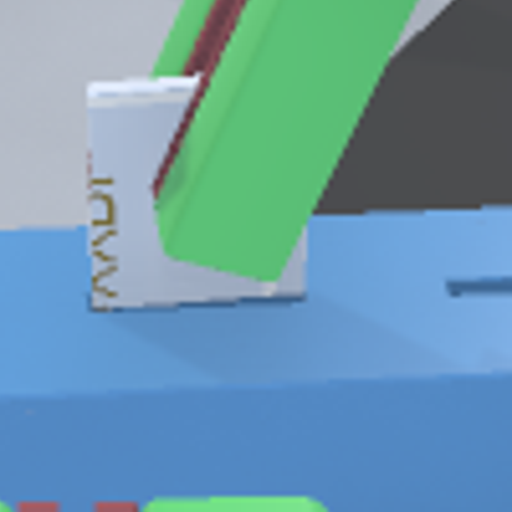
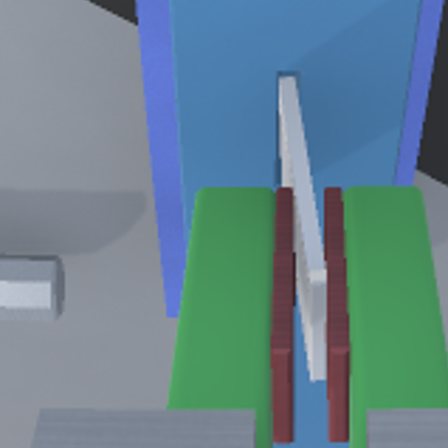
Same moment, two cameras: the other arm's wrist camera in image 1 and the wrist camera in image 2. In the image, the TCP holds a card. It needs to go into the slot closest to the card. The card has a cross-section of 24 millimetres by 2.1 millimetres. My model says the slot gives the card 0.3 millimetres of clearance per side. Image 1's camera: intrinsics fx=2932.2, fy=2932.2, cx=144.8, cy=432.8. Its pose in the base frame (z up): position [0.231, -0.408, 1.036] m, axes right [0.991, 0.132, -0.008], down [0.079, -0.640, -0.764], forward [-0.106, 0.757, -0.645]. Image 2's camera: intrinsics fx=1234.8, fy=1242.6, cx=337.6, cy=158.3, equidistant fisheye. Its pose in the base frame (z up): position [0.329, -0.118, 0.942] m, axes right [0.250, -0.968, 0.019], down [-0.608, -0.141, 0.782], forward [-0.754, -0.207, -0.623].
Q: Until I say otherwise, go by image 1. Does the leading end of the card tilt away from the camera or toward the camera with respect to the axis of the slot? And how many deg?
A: 7° away

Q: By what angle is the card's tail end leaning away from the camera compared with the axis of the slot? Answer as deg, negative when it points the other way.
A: -7

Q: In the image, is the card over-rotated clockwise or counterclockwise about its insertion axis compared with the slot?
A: counterclockwise

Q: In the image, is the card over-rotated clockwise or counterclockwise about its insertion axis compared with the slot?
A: counterclockwise
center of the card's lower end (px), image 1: [198, 296]
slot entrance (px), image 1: [196, 299]
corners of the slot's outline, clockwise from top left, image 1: [88, 296], [303, 287], [305, 301], [89, 310]
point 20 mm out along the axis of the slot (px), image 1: [197, 153]
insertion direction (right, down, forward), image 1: [0.01, 0.76, 0.64]
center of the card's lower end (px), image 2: [287, 134]
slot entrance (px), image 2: [287, 132]
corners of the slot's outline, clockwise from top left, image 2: [280, 72], [300, 72], [294, 186], [276, 186]
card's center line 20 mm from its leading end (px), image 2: [306, 254]
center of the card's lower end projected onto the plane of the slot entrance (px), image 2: [287, 132]
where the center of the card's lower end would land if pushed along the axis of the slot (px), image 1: [198, 298]

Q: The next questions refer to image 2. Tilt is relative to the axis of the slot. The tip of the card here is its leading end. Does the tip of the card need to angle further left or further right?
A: Further right
